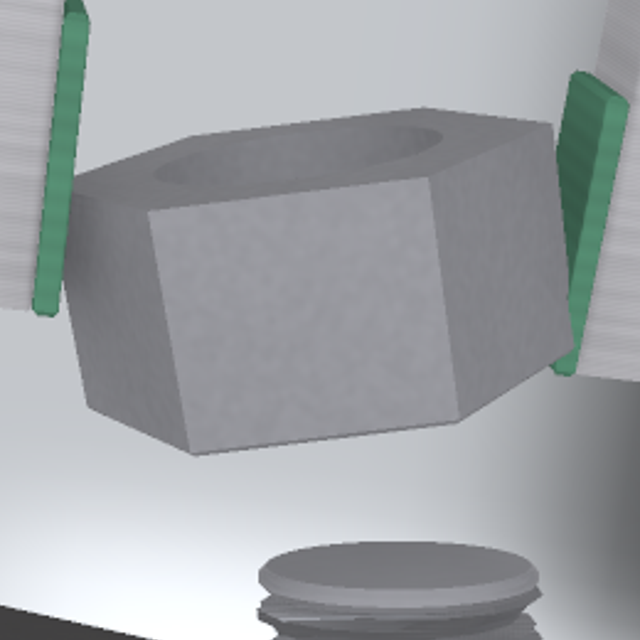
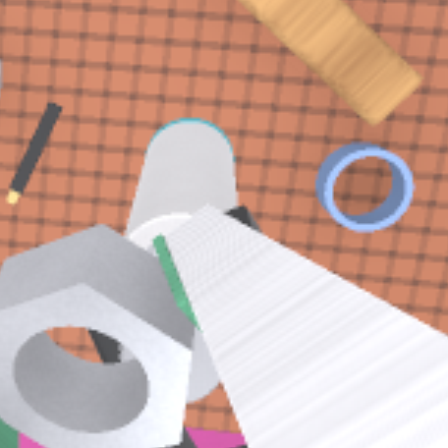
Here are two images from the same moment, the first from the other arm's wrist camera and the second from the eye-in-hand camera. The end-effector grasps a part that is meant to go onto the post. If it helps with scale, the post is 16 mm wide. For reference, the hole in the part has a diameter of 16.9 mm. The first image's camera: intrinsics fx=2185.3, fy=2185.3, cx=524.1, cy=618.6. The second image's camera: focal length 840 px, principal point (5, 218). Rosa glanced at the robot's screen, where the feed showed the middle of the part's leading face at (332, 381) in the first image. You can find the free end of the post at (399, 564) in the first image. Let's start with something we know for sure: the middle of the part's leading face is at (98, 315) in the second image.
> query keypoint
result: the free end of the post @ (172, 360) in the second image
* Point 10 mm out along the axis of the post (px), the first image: (399, 381)
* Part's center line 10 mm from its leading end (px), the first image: (307, 216)
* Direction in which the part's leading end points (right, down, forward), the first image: [0.11, 0.92, 0.36]
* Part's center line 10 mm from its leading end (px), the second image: (85, 362)
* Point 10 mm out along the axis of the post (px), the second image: (169, 395)
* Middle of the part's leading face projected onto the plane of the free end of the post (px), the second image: (105, 289)
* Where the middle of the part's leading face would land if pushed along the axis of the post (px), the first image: (333, 521)
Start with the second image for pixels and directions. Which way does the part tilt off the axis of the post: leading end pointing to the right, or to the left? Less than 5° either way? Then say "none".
none
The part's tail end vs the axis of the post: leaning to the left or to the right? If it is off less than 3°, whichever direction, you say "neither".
neither
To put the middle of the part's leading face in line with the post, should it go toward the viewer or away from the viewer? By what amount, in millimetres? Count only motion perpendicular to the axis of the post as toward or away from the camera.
Away, 9.2 mm
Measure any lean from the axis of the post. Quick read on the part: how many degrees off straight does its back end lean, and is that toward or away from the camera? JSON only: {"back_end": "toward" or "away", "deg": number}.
{"back_end": "away", "deg": 12}
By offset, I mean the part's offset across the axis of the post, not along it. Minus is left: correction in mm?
11.2 mm
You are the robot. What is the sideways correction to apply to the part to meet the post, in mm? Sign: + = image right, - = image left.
+11.2 mm
